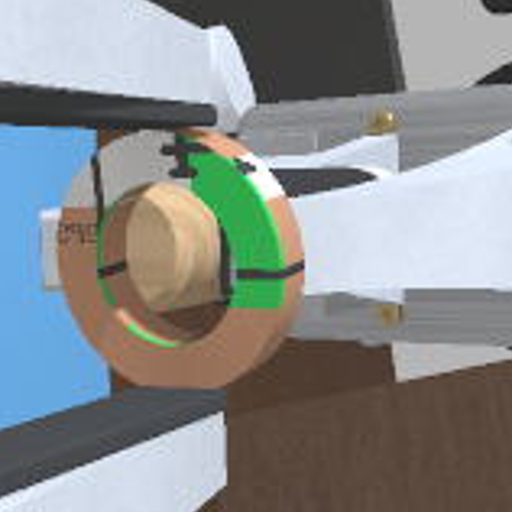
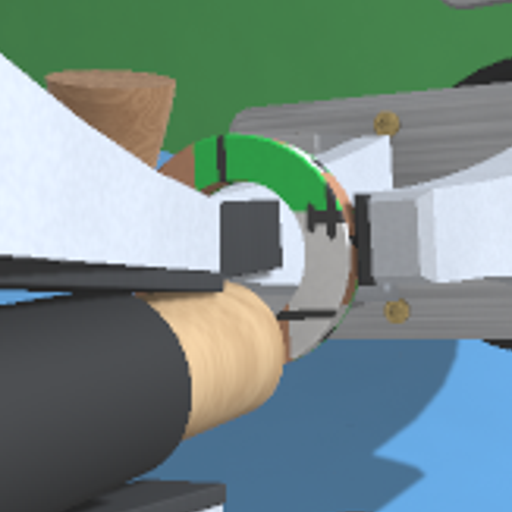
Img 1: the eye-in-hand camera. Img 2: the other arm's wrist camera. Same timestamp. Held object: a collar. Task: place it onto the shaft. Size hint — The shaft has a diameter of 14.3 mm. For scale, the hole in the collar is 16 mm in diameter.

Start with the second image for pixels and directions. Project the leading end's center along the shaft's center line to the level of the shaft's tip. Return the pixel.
(218, 256)
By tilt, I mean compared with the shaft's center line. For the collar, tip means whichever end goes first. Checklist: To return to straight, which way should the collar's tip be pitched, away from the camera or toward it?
The tip should be pitched 8° away from the camera.
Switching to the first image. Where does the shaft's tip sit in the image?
(128, 249)
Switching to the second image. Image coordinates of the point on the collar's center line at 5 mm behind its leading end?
(250, 253)
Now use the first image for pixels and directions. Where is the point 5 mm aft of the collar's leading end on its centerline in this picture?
(163, 264)
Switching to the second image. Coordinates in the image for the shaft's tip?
(228, 347)
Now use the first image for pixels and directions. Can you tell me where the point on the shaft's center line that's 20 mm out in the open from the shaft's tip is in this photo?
(6, 264)
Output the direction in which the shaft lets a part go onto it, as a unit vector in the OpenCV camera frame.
[0.42, -0.01, 0.91]
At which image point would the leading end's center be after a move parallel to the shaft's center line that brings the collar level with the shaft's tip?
(208, 252)
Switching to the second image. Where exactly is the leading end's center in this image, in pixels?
(234, 254)
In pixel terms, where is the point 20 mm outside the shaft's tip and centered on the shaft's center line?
(308, 323)
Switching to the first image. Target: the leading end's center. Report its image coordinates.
(191, 254)
